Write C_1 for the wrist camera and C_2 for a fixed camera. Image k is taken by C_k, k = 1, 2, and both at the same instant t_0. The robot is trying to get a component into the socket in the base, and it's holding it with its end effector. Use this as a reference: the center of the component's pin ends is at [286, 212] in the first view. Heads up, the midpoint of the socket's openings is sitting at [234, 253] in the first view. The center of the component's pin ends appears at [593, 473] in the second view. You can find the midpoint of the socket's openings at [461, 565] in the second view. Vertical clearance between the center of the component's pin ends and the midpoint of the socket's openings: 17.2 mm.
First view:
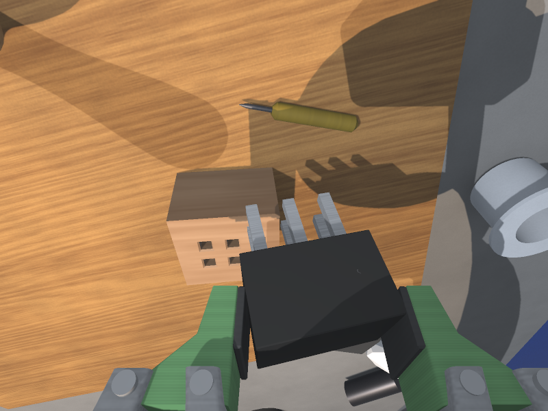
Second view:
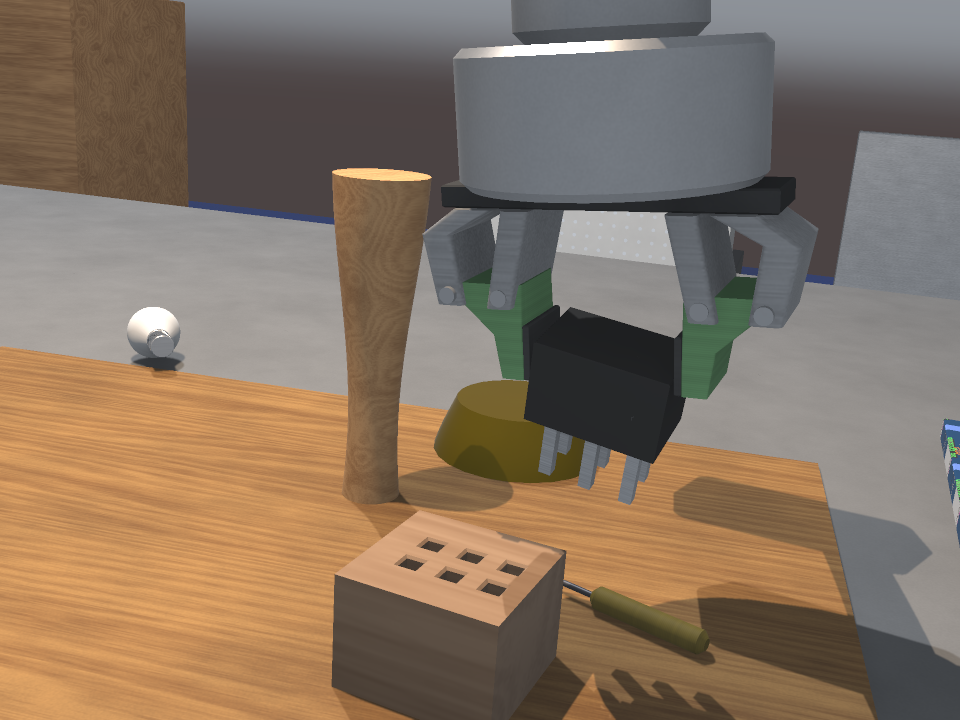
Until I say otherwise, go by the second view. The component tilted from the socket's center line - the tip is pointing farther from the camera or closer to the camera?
Farther
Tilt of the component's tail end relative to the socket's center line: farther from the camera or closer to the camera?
Closer
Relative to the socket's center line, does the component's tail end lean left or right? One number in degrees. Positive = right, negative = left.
+3
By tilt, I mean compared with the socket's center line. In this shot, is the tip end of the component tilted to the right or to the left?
It's tilted to the left.
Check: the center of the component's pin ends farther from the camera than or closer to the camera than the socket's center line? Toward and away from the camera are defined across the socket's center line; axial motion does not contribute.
Farther
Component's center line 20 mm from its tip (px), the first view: [302, 265]
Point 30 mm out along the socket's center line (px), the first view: [234, 313]
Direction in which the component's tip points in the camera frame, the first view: [-0.22, -0.79, 0.58]
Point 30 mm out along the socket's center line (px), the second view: [468, 459]
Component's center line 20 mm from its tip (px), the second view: [603, 415]
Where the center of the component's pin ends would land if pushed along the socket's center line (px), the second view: [587, 528]
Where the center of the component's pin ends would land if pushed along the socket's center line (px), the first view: [280, 182]
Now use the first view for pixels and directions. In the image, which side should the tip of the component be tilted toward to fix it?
Right
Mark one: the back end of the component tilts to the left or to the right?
right
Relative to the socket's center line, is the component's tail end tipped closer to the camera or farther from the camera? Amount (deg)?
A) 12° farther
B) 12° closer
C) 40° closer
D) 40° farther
A
